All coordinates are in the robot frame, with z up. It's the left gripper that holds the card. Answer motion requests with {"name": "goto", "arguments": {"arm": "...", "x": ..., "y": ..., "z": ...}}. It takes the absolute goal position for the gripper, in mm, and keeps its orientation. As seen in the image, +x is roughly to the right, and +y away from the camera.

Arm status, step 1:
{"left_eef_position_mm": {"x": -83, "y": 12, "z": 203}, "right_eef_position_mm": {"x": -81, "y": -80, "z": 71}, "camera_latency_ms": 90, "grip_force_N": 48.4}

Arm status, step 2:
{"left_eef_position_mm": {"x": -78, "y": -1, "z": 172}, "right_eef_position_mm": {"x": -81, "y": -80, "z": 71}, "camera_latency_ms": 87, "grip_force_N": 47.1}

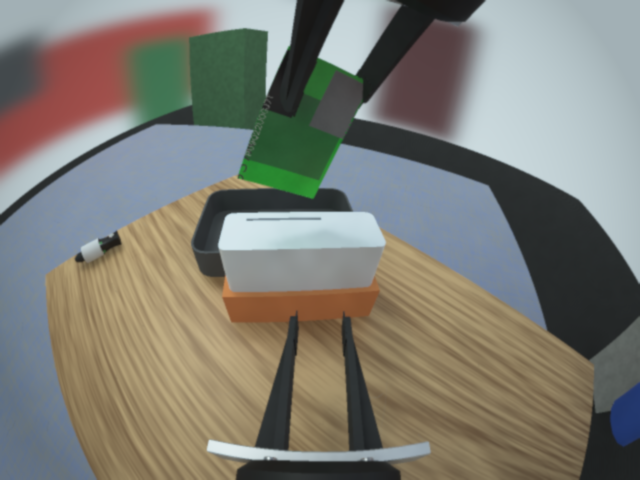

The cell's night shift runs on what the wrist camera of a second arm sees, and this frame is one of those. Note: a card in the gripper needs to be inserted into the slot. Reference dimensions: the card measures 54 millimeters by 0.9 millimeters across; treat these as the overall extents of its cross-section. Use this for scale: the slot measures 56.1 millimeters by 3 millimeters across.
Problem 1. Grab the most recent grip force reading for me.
47.1 N
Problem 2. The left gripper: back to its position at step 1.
{"name": "goto", "arguments": {"arm": "left", "x": -83, "y": 12, "z": 203}}
